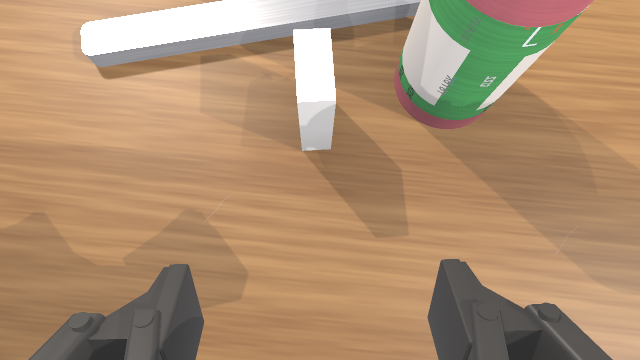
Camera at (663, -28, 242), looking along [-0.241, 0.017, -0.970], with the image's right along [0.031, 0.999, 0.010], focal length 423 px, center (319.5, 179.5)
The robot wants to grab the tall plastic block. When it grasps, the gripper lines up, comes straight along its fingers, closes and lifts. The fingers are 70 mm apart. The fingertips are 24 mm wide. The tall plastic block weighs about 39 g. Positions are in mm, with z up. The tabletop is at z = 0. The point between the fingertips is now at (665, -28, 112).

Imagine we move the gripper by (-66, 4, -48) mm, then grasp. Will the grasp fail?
Yes

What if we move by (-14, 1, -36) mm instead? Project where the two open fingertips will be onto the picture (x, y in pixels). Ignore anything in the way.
(226, 254) and (407, 251)

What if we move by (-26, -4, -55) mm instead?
(225, 231) and (385, 228)

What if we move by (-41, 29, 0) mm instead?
(293, 157) and (510, 154)
